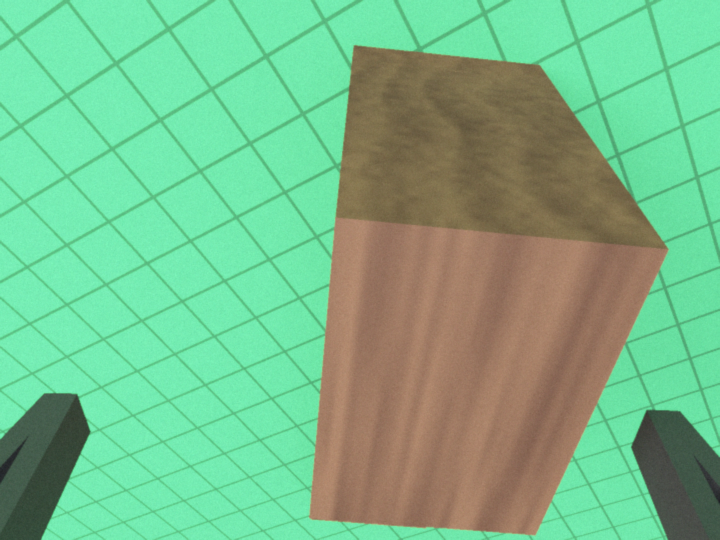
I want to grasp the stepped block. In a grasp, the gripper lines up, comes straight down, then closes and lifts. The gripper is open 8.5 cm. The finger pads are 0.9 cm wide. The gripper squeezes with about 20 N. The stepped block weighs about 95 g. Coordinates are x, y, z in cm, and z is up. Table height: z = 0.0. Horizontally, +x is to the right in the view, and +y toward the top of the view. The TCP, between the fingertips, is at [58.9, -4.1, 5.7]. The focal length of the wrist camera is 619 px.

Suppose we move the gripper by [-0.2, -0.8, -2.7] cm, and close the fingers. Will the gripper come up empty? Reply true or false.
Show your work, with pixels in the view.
Open fingertips: [135, 334] and [566, 346]
Their height above the table: 2.9 cm
Way in: clear.
The fingers overlap it by 3.5 cm from their tips.
Width at the pads: 3.6 cm
Once gripped, the pads press on it about 5° from head-on.
Weight: about 95 g
Center of mass: [422, 309], 0.6 cm horizontally from the middle of where it's gripped
The pads can hold that.
Answer: false

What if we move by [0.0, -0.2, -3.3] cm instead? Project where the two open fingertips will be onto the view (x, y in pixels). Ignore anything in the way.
[150, 293] and [578, 305]
